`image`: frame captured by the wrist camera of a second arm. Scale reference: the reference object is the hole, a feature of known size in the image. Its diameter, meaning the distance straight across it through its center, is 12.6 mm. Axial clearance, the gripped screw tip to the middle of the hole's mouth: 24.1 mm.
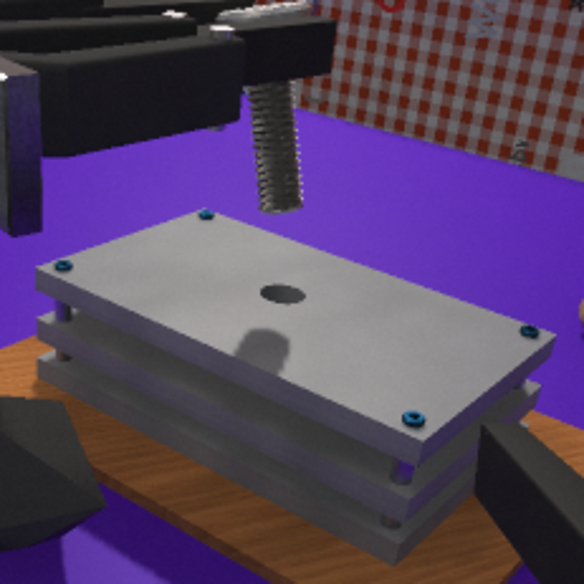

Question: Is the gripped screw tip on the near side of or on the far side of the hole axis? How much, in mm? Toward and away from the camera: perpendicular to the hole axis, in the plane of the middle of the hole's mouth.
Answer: 0.9 mm to the near side

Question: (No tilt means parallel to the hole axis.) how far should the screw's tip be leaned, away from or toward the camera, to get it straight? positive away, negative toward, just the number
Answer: +6°

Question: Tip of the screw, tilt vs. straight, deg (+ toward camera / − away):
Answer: 6°

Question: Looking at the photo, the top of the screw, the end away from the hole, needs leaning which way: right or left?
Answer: right

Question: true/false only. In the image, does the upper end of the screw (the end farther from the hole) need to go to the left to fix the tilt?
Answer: false
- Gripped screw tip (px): [281, 208]
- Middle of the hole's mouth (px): [282, 294]
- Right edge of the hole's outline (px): [305, 296]
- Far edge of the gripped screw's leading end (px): [282, 203]
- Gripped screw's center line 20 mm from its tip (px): [273, 129]
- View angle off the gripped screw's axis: 77 degrees
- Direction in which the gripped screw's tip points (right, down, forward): [0.12, 0.90, 0.42]
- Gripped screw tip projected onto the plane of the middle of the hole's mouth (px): [271, 294]
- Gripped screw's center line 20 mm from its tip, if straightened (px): [290, 131]
